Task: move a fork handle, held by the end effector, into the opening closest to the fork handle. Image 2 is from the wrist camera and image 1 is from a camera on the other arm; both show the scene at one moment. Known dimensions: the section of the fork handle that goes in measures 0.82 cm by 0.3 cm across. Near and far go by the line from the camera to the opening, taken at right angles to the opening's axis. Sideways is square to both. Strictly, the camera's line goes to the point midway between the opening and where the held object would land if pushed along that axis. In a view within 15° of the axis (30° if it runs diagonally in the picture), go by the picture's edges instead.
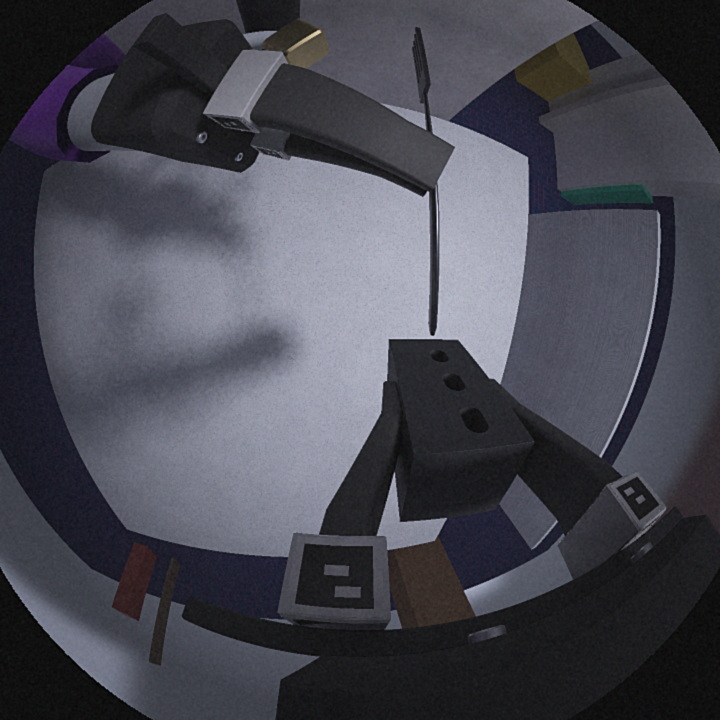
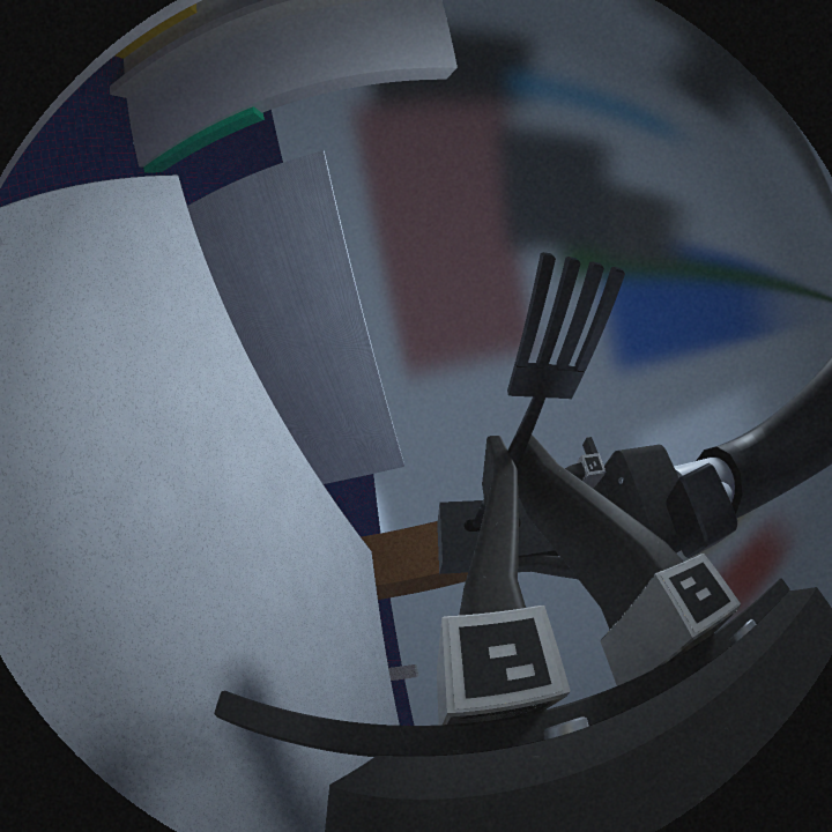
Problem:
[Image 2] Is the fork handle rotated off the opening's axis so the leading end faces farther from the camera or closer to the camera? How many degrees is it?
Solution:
farther, 2°
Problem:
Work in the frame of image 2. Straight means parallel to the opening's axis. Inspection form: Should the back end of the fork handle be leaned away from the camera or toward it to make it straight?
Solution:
The back end should be leaned 2° away from the camera.
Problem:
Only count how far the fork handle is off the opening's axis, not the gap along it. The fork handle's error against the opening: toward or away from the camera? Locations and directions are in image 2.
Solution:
Toward
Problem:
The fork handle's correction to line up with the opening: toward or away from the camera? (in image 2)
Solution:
Away
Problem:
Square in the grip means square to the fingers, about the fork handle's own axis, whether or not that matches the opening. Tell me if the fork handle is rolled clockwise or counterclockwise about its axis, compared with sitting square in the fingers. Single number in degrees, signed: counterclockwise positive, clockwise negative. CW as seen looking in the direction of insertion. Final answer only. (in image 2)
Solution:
-4
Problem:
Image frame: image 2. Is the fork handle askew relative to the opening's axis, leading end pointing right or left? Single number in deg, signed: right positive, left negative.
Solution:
-1
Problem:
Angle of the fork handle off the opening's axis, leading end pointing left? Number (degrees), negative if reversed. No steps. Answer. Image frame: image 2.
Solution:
1
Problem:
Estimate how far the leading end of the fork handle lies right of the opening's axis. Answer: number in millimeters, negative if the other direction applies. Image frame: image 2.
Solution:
2.3
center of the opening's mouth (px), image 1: (438, 355)
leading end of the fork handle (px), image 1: (431, 333)
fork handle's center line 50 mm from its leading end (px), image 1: (434, 218)
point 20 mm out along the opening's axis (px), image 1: (443, 314)
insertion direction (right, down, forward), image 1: [0.01, 0.89, 0.45]
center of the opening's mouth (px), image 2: (474, 525)
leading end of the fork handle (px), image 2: (478, 526)
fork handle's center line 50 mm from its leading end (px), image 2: (497, 490)
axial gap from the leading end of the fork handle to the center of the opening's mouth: 10.8 mm
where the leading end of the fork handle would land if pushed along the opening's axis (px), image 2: (475, 532)
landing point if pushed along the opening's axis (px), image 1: (429, 355)
